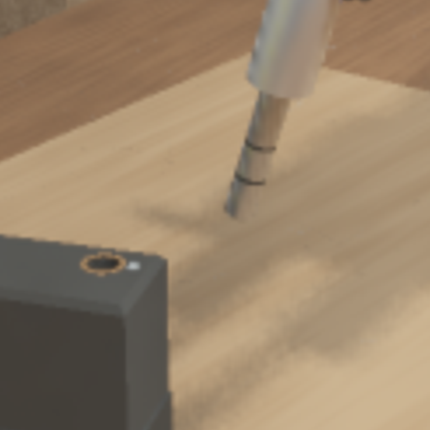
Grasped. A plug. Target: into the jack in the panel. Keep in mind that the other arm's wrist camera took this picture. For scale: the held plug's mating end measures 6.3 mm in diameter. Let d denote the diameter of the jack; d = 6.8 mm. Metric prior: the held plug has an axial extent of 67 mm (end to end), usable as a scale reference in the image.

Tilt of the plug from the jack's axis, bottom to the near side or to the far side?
Far side

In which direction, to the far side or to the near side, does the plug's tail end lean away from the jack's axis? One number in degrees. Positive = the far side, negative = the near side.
-4.2

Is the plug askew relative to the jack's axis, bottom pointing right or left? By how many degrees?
Left, 14.4°

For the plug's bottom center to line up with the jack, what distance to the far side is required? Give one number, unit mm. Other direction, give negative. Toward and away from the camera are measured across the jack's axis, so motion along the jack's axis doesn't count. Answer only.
-16.7

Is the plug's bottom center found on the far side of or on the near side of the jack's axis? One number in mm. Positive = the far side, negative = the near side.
16.7
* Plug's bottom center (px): (237,215)
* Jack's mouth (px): (103,263)
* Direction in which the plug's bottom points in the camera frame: [-0.14, 0.82, 0.55]
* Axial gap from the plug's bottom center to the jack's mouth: 2.0 mm
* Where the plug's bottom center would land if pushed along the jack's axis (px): (237,224)
